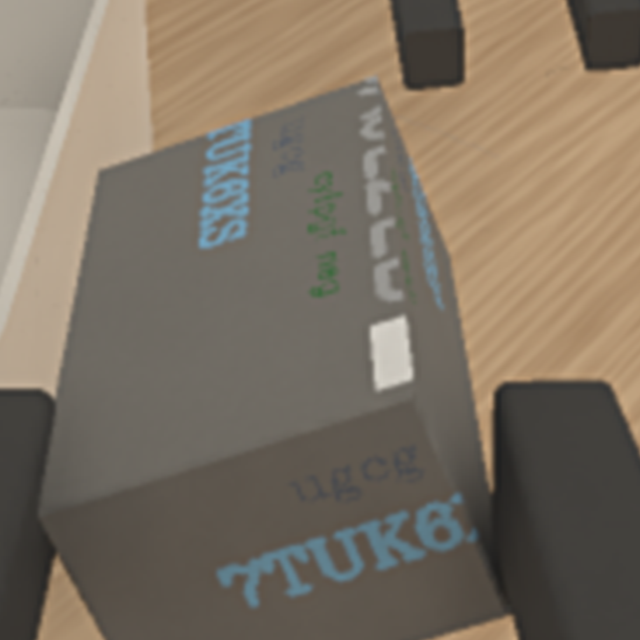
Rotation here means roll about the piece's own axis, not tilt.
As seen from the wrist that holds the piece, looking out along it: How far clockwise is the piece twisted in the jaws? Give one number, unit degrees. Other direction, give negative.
-21
